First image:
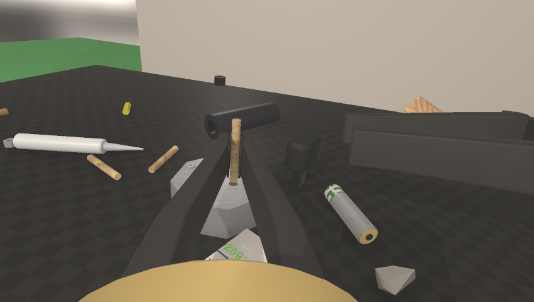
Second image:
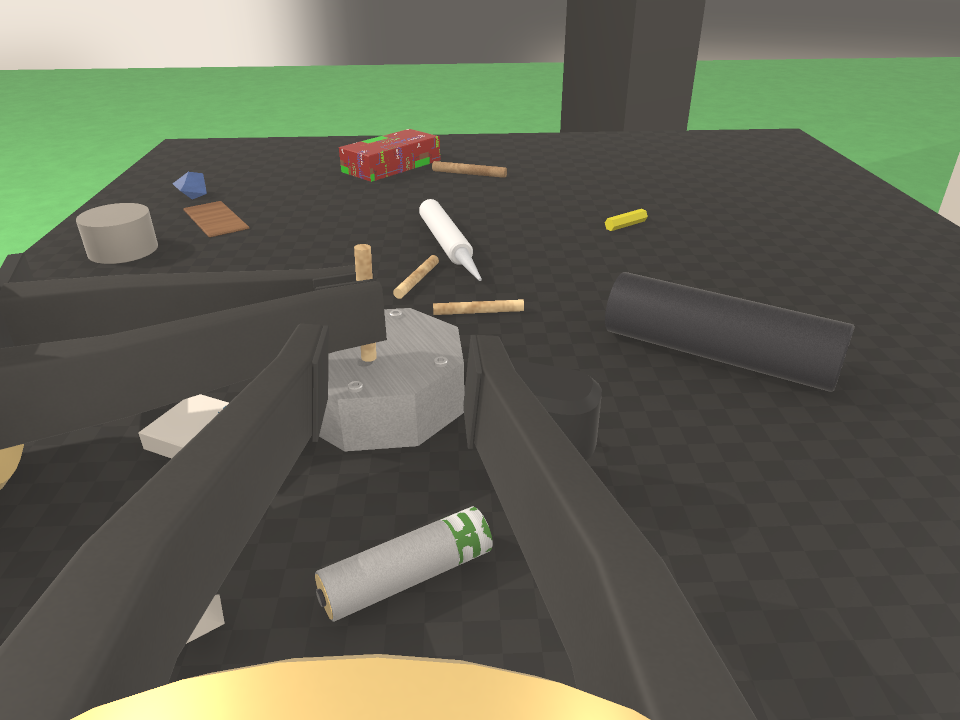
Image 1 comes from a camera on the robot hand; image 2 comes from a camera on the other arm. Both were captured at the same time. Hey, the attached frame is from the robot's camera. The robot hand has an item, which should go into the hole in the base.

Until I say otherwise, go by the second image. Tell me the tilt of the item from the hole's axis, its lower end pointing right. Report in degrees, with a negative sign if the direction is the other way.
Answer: -2

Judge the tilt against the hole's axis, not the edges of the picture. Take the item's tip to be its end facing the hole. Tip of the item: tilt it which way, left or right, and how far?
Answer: 2° to the right

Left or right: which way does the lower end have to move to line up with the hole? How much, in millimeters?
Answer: 2 mm left

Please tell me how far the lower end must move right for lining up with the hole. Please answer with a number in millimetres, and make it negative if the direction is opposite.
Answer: -2
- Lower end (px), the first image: (233, 180)
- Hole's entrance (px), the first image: (233, 183)
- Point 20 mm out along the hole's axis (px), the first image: (234, 158)
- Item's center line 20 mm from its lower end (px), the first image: (234, 154)
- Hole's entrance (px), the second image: (364, 362)
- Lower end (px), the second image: (368, 357)
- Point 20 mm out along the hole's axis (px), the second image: (359, 315)
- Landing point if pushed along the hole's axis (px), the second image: (369, 361)
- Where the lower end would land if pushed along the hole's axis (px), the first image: (233, 182)

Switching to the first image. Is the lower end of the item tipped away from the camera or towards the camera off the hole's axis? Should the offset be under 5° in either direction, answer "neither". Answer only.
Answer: neither

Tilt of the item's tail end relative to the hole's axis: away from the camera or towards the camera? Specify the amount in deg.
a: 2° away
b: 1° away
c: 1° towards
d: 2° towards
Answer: a
